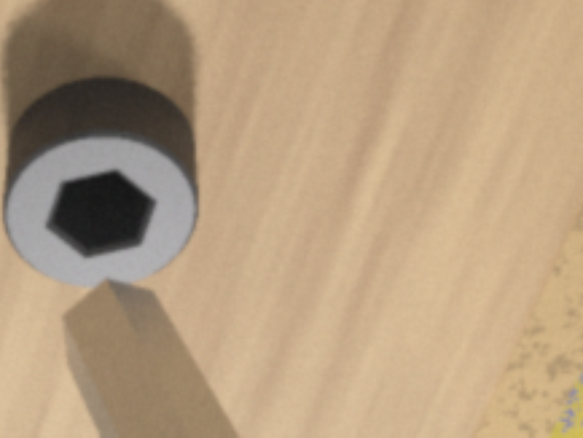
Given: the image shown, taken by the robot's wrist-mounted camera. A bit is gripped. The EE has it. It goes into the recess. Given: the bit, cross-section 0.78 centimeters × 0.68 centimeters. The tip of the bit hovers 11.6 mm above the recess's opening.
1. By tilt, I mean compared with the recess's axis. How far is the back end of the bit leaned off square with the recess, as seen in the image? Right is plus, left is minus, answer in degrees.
16°
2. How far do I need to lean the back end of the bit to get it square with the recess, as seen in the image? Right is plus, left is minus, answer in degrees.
-16°
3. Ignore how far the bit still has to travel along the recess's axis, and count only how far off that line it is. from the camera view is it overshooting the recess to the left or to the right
to the right
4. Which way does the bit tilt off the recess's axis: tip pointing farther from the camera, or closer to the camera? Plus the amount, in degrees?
14° farther
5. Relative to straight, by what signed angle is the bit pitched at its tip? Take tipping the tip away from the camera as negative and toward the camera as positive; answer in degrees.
-14°
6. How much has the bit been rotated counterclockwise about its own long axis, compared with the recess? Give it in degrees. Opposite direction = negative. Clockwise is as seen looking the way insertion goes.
+19
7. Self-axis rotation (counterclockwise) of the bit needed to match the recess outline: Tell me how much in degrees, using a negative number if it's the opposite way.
-19
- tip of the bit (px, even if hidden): (108, 324)
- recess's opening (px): (101, 214)
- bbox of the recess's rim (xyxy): [52, 174, 149, 252]
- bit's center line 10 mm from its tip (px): (149, 401)
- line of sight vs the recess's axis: 41°
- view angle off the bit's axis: 34°
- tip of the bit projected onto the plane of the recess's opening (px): (110, 213)
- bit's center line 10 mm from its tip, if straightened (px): (107, 437)
